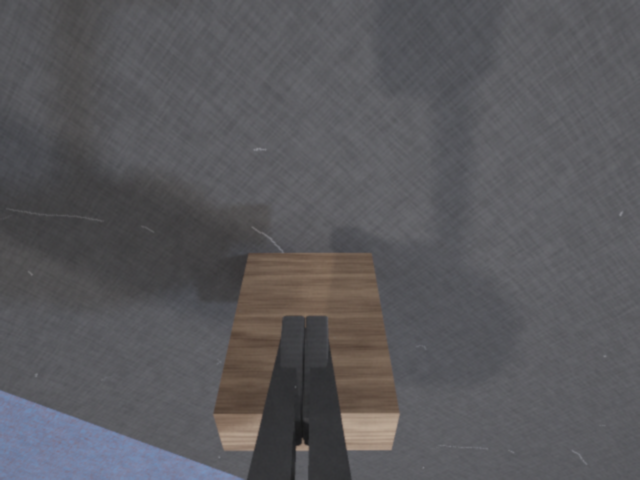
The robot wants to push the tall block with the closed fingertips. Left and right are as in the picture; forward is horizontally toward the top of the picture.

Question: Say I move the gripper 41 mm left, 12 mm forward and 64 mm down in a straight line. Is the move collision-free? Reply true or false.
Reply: true
